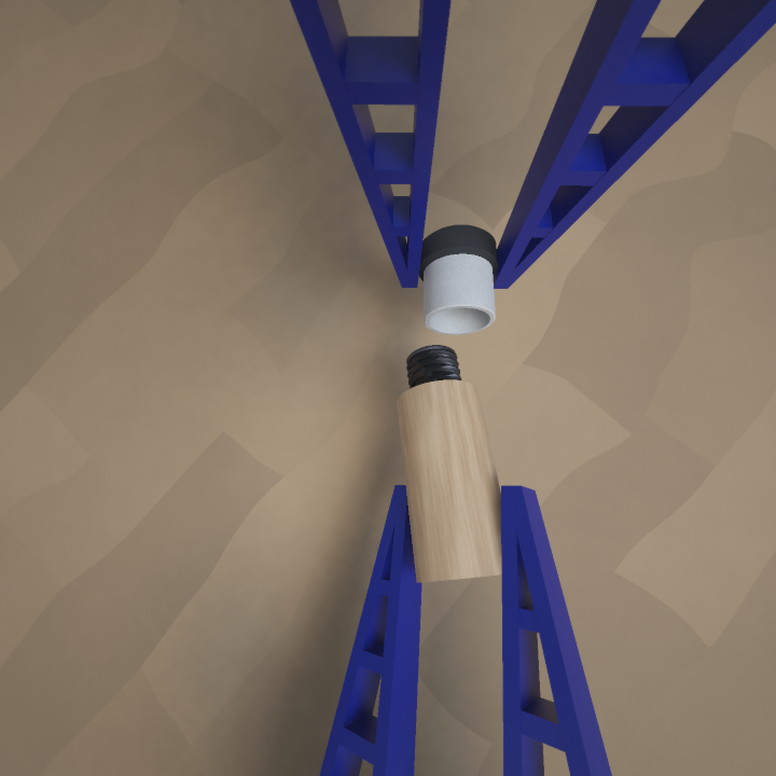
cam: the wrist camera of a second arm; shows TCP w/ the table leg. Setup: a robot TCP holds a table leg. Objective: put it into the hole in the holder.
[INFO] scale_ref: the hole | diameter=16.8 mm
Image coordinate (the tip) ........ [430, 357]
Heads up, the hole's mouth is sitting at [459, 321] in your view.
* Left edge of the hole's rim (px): [429, 323]
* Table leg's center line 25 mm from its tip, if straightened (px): [432, 439]
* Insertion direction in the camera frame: [0.02, -0.96, 0.28]

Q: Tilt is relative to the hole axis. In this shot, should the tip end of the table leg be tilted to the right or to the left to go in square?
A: It should be tilted to the right.

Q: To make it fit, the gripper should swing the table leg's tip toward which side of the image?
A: Right
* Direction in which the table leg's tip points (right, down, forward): [-0.09, -0.88, 0.46]
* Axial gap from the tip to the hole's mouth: 6.1 mm
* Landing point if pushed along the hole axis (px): [430, 339]

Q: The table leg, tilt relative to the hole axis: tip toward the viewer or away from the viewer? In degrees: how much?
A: Away, 10°

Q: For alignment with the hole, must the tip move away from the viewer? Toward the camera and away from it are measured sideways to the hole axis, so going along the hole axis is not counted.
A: No
